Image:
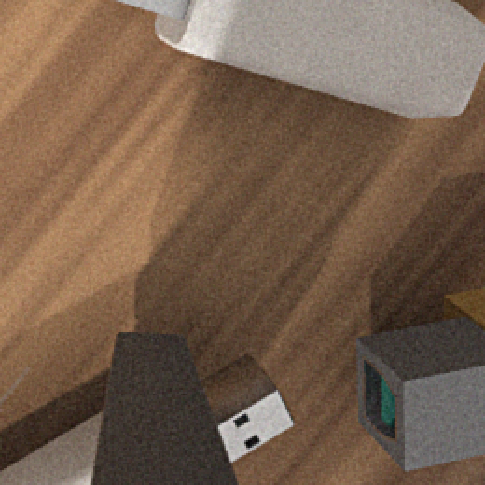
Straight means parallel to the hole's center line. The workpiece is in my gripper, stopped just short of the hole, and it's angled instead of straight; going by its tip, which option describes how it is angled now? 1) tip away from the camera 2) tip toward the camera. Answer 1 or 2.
2
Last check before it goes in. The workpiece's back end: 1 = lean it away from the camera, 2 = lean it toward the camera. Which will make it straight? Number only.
2
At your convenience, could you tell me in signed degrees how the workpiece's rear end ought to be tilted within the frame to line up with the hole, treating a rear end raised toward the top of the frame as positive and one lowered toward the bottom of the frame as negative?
+19°
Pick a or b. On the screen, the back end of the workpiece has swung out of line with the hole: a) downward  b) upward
a
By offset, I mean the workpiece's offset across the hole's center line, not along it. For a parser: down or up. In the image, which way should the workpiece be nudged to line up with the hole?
down
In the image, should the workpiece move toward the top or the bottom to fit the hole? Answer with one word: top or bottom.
bottom
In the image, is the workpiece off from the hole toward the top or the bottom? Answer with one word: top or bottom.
top
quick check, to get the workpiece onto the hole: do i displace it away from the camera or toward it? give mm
away from the camera, 2.8 mm
